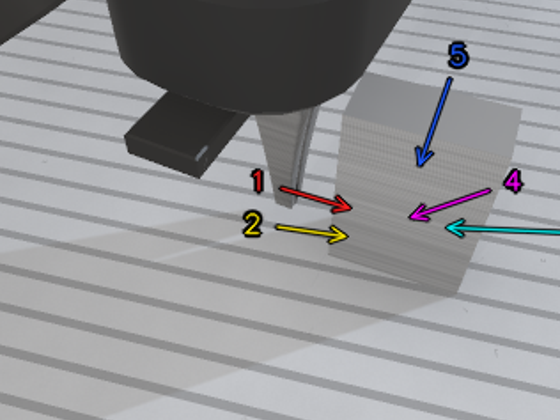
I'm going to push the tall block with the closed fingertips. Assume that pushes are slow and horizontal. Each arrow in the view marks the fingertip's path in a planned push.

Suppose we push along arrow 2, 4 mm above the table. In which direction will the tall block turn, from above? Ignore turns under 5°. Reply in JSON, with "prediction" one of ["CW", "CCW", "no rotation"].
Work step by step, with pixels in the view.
The push goes from (277, 226) to (345, 236).
In the view, it goes mostly right.
The center of mass is at (413, 190). Projected to the push's height, it's at (400, 244).
The push's line passes through the center of mass.
Pushing right, through the center of mass, slides it with almost no turn.
Answer: {"prediction": "no rotation"}
